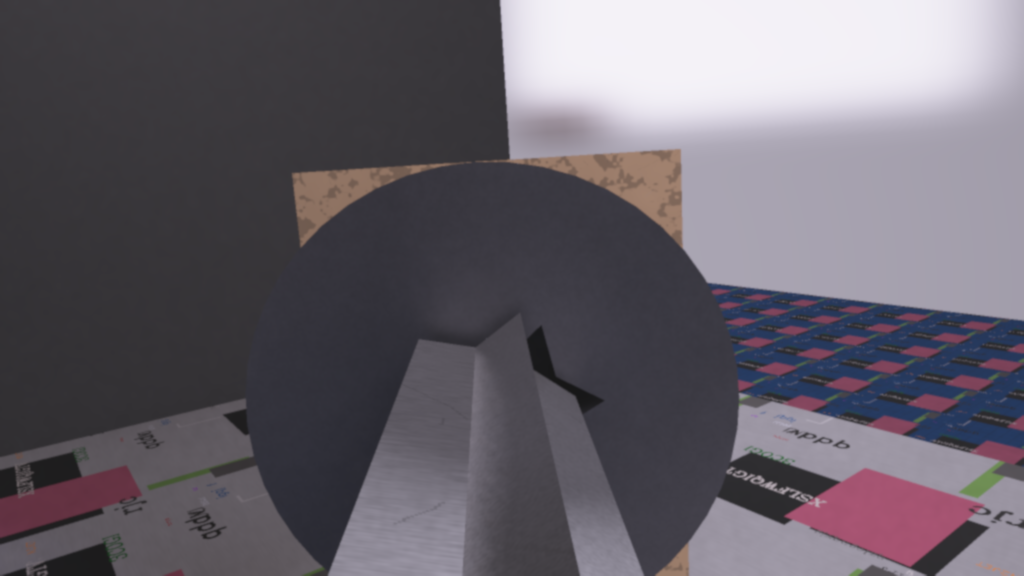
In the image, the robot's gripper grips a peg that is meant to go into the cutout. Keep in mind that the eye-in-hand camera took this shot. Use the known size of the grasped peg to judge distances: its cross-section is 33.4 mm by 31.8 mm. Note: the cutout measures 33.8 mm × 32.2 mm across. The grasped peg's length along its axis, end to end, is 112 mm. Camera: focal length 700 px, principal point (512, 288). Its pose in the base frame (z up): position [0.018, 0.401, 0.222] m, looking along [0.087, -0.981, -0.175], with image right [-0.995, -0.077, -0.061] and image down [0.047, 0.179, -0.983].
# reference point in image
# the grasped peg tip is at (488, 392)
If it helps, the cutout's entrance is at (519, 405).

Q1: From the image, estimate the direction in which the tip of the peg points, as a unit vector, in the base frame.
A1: [0.11, -0.99, 0.00]
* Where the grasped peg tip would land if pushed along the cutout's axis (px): (489, 385)
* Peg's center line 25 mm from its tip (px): (488, 441)
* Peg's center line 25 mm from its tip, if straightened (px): (482, 441)
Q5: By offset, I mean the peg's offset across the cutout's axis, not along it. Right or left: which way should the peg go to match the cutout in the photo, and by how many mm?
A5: Right, 6.5 mm
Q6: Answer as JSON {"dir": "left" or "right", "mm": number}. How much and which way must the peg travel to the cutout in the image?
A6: {"dir": "right", "mm": 6.5}
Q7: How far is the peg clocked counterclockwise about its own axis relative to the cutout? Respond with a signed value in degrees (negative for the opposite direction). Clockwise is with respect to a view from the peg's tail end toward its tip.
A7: -7
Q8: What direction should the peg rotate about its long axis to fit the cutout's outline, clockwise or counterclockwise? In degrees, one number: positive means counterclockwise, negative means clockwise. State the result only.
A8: +7
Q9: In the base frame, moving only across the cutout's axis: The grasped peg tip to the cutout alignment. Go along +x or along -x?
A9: -x
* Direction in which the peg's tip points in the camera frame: [-0.04, -0.17, 0.98]
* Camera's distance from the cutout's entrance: 14.7 cm
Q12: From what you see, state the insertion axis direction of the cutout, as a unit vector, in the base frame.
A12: [0.07, -1.00, 0.00]
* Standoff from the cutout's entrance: 4.5 mm
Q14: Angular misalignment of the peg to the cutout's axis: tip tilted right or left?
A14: Left
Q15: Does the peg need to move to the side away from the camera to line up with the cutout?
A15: Yes
